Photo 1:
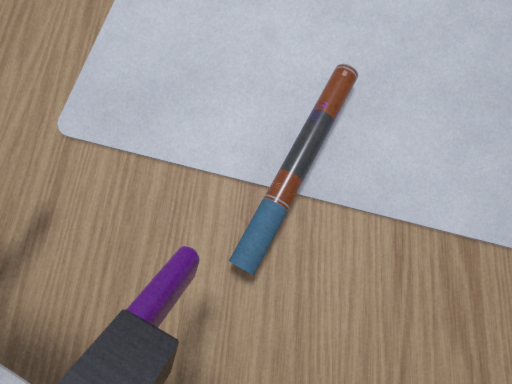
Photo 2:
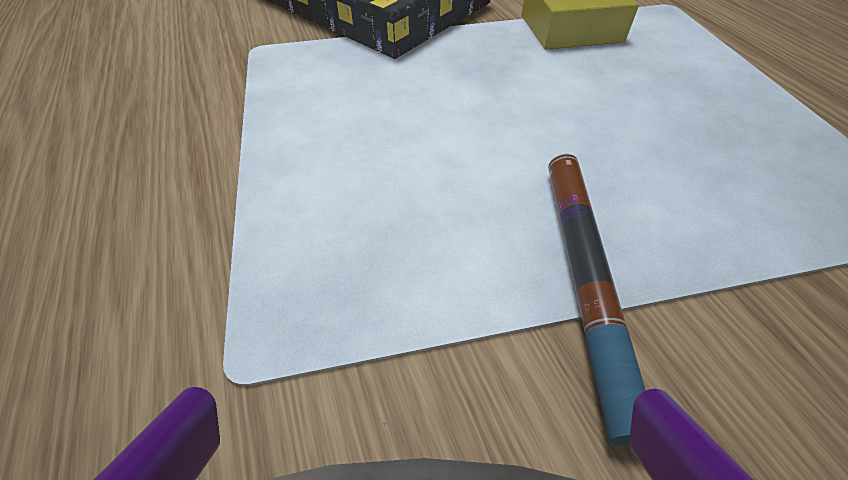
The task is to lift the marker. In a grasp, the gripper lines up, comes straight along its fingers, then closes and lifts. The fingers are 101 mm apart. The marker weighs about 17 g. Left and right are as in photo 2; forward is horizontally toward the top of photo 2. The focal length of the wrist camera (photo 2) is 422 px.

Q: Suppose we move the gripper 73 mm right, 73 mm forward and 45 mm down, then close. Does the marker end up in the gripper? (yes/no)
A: yes

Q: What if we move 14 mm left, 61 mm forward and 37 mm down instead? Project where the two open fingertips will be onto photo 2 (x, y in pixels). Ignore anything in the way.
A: (266, 285) and (514, 286)

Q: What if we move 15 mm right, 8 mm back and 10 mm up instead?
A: (261, 444) and (726, 446)

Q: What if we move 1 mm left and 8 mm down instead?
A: (227, 426) and (611, 427)

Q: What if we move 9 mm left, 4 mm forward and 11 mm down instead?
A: (209, 412) and (576, 413)

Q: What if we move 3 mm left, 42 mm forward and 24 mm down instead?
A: (274, 314) and (559, 315)

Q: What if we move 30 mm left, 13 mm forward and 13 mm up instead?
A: (94, 347) and (508, 349)

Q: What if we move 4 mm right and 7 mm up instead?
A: (227, 409) and (656, 410)
